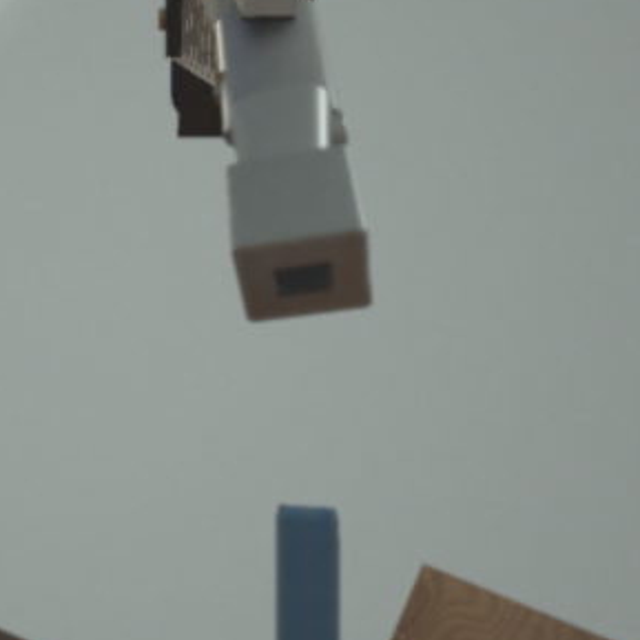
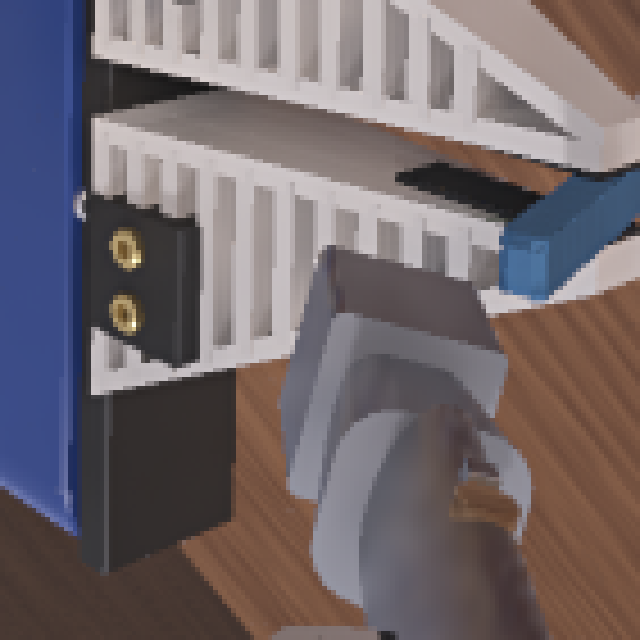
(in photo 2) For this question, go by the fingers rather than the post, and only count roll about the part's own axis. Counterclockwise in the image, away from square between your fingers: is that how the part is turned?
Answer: No

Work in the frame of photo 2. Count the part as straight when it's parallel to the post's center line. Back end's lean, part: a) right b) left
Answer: a

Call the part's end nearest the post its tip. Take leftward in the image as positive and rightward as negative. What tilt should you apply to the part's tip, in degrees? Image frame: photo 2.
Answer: -30°

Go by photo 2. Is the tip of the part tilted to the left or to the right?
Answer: The tip is tilted to the left.

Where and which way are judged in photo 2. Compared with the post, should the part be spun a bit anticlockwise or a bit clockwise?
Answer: anticlockwise

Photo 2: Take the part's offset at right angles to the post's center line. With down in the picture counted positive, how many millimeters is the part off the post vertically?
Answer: -1 mm

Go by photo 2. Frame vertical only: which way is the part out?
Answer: Toward the top

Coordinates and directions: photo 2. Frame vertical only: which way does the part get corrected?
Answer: Toward the bottom

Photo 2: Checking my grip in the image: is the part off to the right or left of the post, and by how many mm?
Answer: Left, 3 mm

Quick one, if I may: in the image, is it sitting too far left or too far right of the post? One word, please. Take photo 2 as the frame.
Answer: left
